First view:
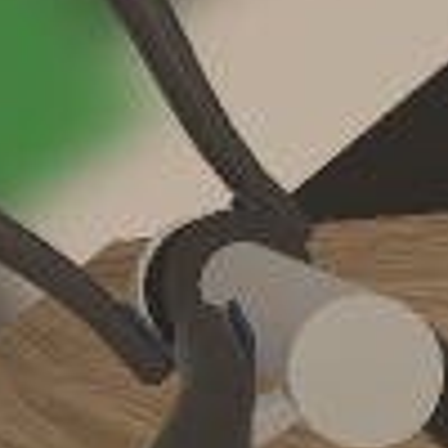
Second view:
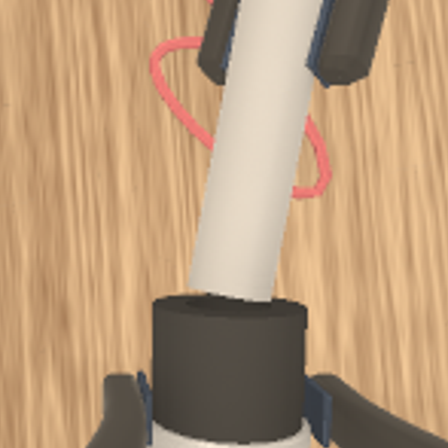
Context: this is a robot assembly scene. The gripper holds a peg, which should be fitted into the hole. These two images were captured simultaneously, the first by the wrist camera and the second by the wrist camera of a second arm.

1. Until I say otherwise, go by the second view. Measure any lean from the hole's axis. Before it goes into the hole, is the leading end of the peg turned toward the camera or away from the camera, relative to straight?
toward
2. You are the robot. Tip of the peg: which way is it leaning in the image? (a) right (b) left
b
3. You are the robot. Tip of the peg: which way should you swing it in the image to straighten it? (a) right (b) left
a
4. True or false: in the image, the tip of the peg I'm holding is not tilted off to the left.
False
